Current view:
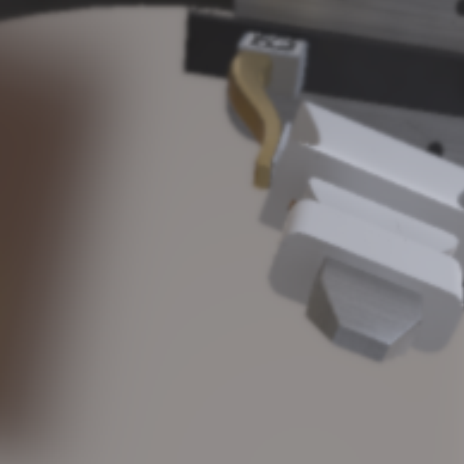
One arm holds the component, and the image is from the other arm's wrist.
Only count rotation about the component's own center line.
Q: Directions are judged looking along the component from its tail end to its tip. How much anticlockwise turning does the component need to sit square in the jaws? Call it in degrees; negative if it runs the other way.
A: -13
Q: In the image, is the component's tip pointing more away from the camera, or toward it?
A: Toward
